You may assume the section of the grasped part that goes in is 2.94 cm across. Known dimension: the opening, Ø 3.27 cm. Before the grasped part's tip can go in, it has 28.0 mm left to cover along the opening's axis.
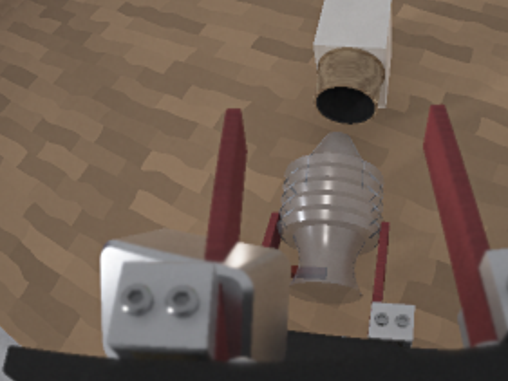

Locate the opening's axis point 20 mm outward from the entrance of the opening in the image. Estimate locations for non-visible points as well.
(340, 134)
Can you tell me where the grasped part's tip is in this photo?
(338, 139)
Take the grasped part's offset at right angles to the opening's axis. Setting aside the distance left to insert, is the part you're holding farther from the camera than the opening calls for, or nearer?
Nearer
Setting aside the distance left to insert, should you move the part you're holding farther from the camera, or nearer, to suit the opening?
Farther
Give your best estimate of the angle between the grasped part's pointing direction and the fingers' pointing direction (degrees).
15.2
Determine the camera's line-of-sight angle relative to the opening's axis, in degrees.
52.0
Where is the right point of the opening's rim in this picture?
(373, 110)
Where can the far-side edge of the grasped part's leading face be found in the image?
(336, 146)
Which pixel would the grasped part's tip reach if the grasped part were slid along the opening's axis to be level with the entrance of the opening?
(344, 99)
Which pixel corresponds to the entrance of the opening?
(345, 106)
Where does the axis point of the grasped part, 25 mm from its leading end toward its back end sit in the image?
(334, 179)
